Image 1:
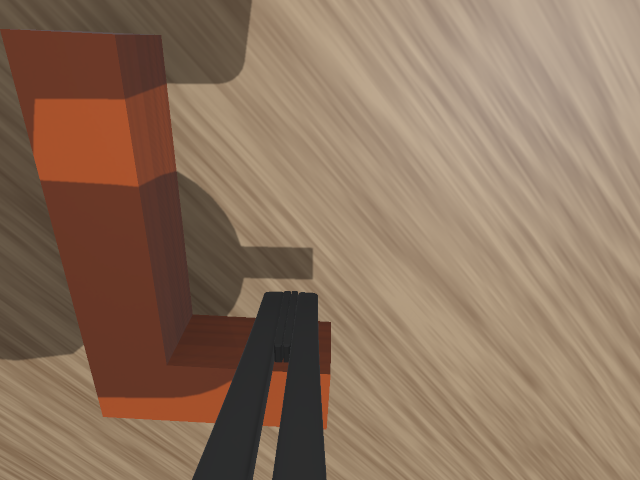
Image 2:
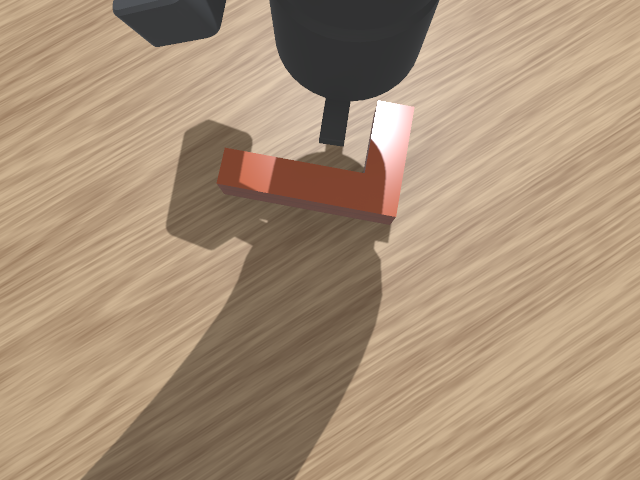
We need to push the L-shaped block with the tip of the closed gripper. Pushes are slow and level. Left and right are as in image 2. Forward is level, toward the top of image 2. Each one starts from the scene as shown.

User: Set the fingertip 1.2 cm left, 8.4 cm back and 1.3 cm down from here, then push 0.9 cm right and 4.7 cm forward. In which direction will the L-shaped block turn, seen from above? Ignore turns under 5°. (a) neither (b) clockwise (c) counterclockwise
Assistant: a

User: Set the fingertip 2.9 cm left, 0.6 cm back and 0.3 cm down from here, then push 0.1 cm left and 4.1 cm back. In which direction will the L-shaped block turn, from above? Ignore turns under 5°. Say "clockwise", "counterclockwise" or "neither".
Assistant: counterclockwise

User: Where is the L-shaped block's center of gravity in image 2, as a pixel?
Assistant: [333, 174]

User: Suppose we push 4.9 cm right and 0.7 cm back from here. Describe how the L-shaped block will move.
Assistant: It slides, and turns clockwise by about 25° (seen from above).

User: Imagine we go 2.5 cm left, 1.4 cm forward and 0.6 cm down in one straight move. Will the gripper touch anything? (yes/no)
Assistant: no

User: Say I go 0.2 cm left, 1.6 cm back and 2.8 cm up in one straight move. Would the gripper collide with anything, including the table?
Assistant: No.

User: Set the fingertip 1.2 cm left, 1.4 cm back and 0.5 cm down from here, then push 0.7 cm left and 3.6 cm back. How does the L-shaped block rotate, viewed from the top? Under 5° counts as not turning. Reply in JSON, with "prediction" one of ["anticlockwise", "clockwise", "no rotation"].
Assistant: {"prediction": "anticlockwise"}

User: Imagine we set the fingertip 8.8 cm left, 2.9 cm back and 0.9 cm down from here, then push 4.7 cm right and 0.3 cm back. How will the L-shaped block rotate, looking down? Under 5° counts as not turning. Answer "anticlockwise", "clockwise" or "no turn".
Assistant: no turn

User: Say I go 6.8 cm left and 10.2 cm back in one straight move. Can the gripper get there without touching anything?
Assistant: No

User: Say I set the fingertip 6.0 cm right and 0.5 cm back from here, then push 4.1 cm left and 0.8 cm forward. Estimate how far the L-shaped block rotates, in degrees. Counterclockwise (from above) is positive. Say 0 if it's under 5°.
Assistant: 18
